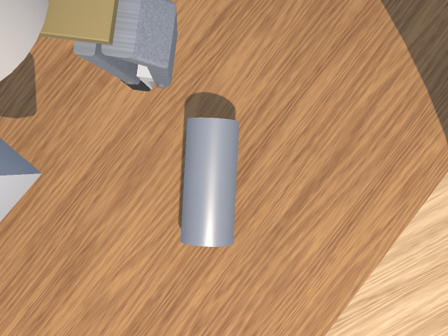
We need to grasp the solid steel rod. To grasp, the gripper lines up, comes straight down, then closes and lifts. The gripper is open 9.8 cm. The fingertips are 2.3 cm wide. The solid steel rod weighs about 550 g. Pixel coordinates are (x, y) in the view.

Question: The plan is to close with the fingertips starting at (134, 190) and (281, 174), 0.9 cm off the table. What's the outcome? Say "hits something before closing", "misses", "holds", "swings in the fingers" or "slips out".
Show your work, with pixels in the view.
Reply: Way in: clear.
The fingers overlap it by 2.5 cm from their tips.
Width at the pads: 3.6 cm
Once gripped, the pads press on it head-on.
Weight: about 550 g
Center of mass: (210, 181), 0.1 cm horizontally from the middle of where it's gripped
The pads can hold that.
Answer: holds
